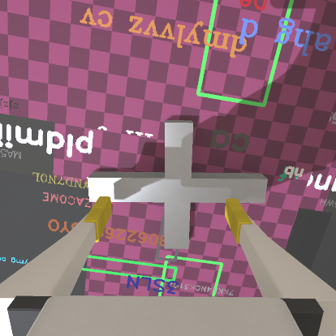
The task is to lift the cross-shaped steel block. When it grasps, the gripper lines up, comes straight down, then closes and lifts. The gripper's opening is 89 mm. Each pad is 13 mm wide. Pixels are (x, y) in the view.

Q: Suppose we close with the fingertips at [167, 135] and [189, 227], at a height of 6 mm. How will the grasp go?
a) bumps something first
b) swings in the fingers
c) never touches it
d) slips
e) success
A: a
